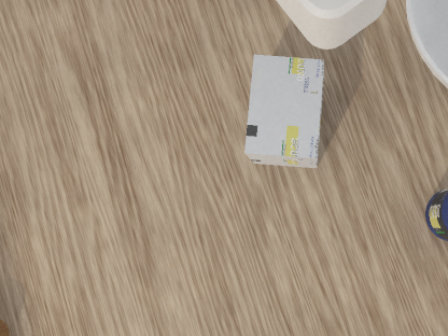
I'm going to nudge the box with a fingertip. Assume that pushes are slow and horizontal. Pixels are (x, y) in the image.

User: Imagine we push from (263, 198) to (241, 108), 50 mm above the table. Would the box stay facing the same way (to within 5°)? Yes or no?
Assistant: No
